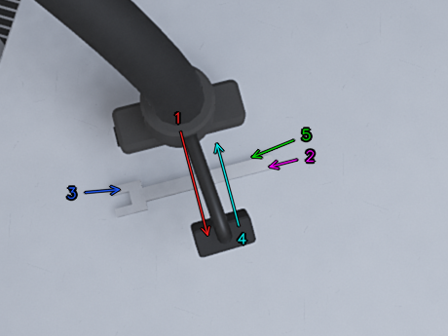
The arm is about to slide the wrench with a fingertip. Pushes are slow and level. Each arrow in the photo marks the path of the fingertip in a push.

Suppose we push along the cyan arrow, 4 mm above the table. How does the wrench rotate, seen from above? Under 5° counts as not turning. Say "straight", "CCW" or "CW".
CCW
